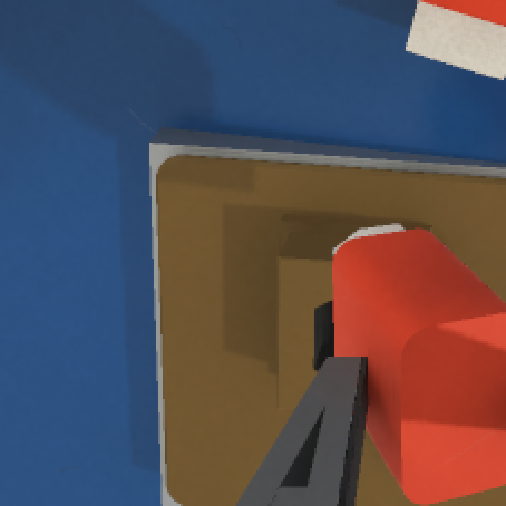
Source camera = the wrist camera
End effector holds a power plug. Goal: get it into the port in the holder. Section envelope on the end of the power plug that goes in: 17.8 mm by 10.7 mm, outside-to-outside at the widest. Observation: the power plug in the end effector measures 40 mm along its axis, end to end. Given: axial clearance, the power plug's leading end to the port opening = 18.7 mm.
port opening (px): (343,341)
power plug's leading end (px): (366,281)
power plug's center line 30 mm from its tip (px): (435,370)
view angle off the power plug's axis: 29 deg
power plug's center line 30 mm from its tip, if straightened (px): (333,395)
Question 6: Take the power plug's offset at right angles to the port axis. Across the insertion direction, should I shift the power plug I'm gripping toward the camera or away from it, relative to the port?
I should shift it away from the camera.
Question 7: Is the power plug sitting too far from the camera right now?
No
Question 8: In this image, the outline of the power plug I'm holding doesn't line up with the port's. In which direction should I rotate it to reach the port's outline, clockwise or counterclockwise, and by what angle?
Clockwise, 2°.
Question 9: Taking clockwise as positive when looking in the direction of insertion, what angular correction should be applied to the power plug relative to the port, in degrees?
2°
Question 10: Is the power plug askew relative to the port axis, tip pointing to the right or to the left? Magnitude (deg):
left, 23 deg
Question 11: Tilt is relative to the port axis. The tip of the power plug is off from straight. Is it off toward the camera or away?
away
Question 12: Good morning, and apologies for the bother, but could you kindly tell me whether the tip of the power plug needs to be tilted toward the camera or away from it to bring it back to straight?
Toward
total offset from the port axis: 24 mm
